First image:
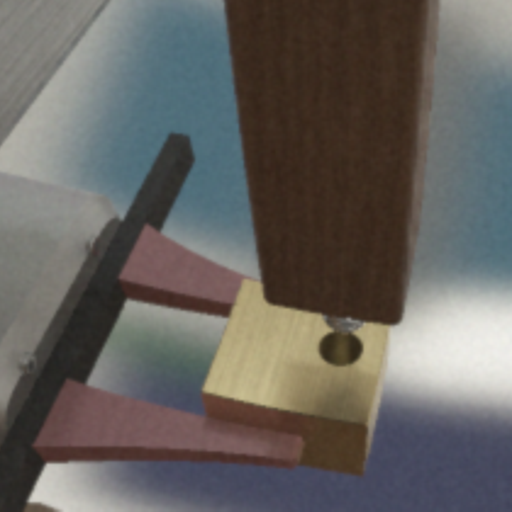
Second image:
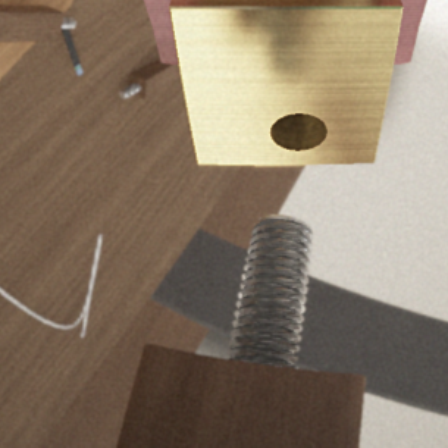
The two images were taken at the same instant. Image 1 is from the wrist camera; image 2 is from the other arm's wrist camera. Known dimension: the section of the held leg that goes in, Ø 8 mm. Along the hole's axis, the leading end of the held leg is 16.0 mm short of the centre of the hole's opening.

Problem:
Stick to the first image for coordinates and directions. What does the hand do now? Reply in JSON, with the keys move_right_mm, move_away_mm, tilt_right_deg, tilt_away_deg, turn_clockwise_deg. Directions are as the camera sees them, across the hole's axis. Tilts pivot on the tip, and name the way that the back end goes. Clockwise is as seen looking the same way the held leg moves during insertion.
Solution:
{"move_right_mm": -0.6, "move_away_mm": 2.3, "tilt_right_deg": 1, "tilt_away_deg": 8, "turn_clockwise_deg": 0}
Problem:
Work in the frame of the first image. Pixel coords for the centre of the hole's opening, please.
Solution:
(340, 348)
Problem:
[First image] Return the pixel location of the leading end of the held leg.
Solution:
(345, 314)
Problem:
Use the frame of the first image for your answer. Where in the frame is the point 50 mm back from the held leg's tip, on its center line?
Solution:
(343, 153)
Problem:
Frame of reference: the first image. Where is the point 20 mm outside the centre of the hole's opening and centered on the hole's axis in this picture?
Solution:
(342, 292)
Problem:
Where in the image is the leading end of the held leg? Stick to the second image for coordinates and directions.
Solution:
(283, 229)
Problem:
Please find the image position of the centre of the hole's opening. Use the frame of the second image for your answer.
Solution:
(298, 132)
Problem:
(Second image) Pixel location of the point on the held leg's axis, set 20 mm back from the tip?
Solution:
(258, 376)
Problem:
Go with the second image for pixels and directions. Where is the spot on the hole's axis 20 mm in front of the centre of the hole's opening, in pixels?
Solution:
(301, 252)
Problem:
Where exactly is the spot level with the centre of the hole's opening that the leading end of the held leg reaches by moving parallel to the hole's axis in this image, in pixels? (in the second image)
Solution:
(284, 137)
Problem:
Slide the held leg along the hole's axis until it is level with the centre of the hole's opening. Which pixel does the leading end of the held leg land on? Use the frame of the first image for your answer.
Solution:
(343, 357)
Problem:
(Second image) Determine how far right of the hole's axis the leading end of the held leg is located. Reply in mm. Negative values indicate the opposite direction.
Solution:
-2.2
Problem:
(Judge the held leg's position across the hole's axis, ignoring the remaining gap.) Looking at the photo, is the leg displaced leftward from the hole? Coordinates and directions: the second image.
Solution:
Yes
